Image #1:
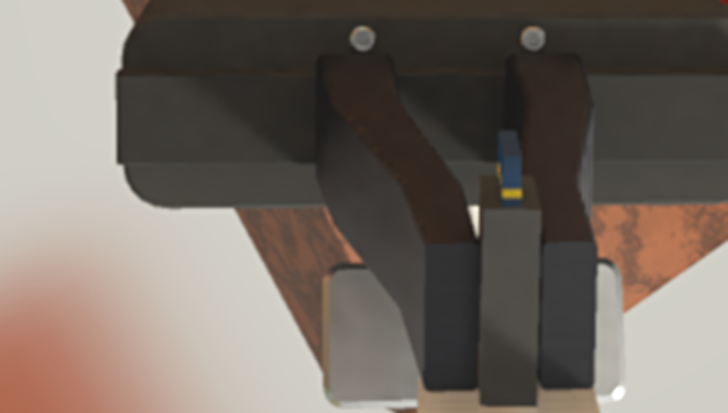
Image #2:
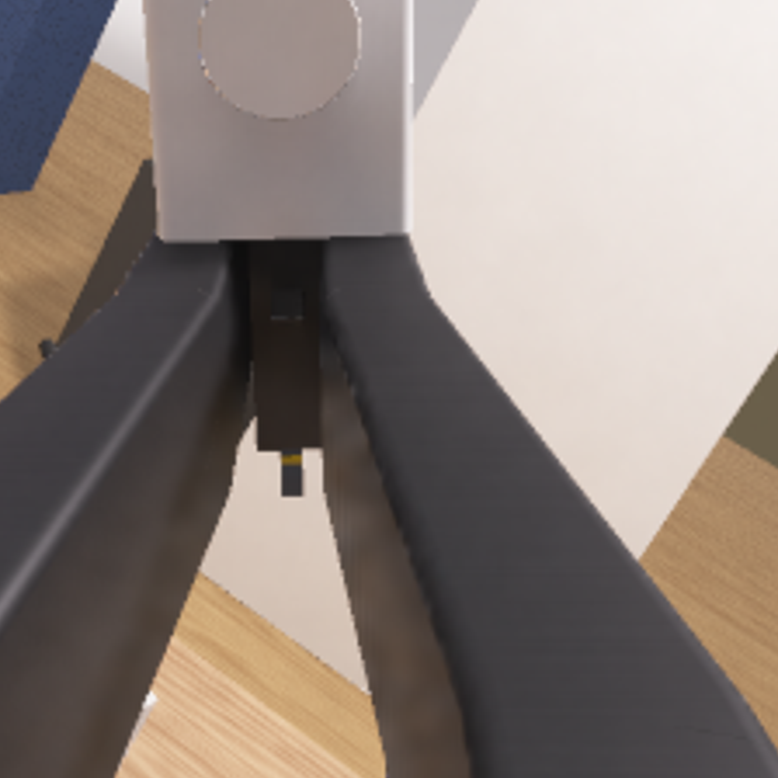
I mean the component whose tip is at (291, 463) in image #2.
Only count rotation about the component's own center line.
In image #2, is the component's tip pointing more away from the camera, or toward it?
away
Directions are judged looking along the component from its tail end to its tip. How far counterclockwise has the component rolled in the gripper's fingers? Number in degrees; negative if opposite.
3.5
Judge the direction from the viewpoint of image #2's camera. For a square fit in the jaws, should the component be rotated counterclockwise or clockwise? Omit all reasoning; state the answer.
clockwise
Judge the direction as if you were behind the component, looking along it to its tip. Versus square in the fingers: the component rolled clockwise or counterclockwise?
counterclockwise
